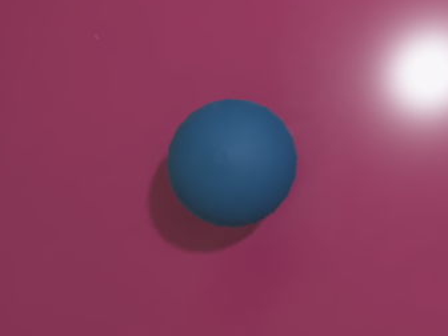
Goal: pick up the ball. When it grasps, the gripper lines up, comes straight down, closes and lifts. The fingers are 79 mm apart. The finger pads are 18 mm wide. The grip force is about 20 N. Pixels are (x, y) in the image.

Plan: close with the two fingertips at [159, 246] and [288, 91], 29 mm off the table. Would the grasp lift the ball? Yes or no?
Yes
